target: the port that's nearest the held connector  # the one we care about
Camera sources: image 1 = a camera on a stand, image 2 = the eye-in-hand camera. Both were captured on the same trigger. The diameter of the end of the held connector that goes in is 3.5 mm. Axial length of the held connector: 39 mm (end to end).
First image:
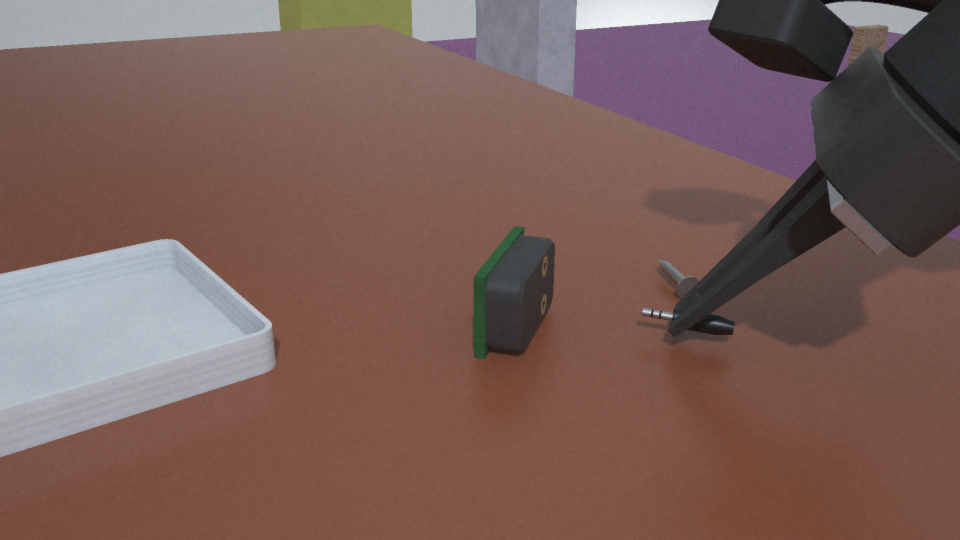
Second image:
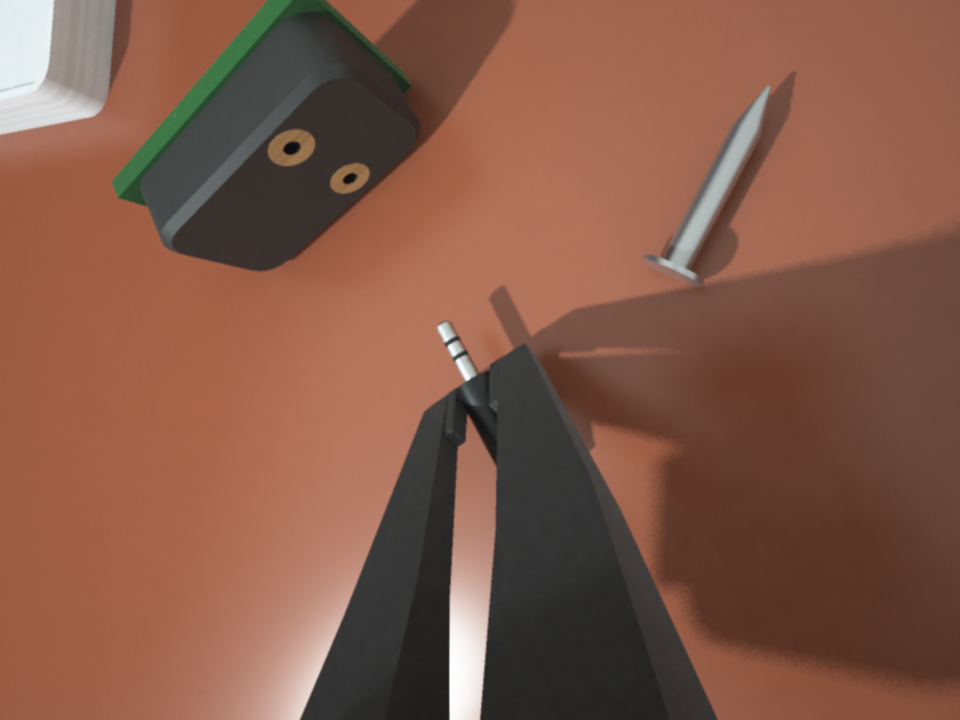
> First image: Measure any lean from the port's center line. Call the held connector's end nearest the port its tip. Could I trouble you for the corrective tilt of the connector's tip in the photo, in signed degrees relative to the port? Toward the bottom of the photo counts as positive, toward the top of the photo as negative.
+3°
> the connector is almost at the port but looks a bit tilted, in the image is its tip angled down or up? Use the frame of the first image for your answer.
its tip is angled up.
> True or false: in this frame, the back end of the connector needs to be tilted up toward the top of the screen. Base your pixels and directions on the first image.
True
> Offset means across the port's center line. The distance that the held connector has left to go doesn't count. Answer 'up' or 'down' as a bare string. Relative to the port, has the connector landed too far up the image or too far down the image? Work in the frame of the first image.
up
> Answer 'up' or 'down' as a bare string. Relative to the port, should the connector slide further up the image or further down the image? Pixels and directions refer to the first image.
down
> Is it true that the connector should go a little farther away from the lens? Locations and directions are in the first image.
No
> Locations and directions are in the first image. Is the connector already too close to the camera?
No
